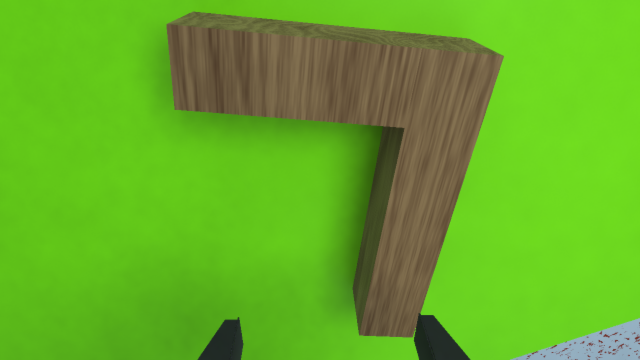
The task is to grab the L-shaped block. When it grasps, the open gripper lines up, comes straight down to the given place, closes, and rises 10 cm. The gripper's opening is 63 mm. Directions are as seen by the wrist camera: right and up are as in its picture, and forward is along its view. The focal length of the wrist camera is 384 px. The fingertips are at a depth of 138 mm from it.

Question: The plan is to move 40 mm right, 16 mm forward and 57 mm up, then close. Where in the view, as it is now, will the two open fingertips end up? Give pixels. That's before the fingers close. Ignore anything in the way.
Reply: (349, 173) and (504, 171)

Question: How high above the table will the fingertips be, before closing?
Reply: 25 mm

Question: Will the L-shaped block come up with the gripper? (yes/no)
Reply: yes
